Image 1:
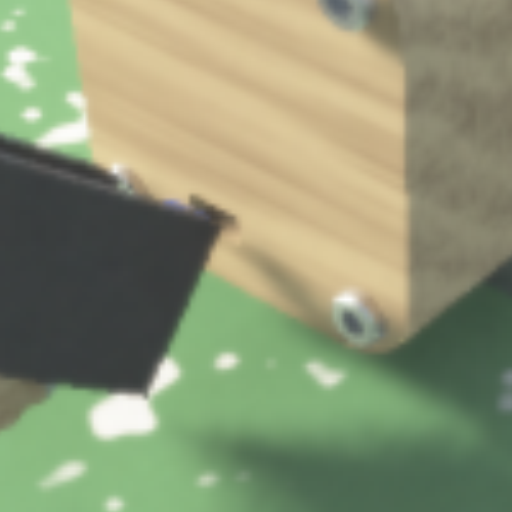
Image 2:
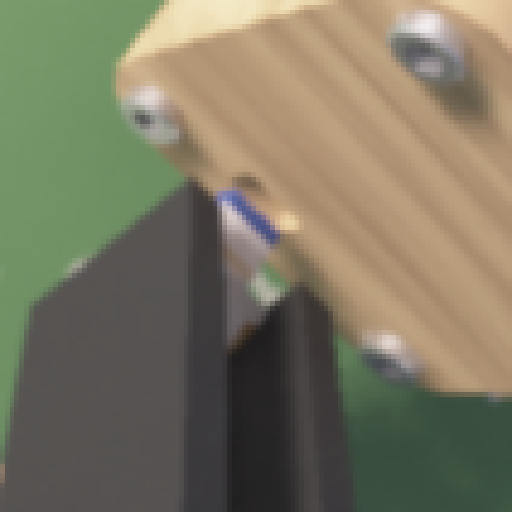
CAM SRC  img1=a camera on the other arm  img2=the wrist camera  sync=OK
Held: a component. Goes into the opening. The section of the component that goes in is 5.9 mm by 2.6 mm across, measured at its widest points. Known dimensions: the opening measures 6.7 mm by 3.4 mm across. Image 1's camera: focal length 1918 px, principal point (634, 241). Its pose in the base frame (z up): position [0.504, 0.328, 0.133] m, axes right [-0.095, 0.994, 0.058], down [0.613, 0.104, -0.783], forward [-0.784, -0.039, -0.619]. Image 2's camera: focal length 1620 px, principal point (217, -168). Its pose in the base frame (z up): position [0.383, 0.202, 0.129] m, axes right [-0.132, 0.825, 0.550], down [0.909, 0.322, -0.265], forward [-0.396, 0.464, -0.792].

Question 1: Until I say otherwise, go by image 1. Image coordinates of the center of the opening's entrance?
(215, 219)
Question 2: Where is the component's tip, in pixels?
(192, 217)
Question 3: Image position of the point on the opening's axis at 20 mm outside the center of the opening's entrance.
(60, 322)
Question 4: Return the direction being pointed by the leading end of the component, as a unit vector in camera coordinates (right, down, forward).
[0.55, -0.52, 0.66]
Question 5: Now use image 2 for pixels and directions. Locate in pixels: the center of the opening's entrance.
(265, 202)
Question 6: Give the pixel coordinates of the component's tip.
(251, 212)
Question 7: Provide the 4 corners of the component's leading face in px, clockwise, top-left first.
(219, 190), (236, 188), (283, 234), (266, 236)
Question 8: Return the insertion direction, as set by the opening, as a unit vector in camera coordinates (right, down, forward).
[0.52, -0.63, 0.57]
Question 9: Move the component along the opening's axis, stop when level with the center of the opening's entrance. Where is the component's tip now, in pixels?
(263, 193)
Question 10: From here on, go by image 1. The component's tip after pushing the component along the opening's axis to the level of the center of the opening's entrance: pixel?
(207, 207)
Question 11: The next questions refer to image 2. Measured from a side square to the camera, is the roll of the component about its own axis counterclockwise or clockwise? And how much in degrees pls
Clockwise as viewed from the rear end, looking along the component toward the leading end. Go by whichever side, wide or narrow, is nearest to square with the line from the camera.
Unclear from this view: probably between 43° clockwise and 11° clockwise. A closer look or another angle would help.
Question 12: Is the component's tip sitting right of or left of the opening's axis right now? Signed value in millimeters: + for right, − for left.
-0.5
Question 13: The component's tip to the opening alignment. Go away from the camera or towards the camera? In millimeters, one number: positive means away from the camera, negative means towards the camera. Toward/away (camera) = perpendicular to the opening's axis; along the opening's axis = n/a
+1.3
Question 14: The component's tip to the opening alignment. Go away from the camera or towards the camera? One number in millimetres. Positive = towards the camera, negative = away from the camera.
-1.3
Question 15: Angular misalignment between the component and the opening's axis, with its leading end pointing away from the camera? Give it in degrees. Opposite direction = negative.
-2
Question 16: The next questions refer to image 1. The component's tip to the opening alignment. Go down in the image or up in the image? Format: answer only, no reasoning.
Down
